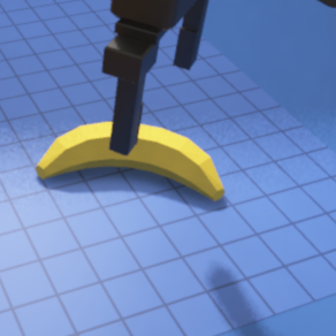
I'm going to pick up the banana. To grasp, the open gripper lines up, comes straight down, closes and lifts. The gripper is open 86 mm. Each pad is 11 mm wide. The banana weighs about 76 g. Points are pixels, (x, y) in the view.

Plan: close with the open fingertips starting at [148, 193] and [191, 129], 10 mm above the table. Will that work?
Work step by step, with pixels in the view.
Way in: clear.
The fingers overlap it by 19 mm from their tips.
Width at the pads: 32 mm
Once gripped, the pads press on it head-on.
Weight: about 76 g
Center of mass: [131, 152], 30 mm horizontally from the middle of where it's gripped
The pads can hold that.
Answer: Yes.
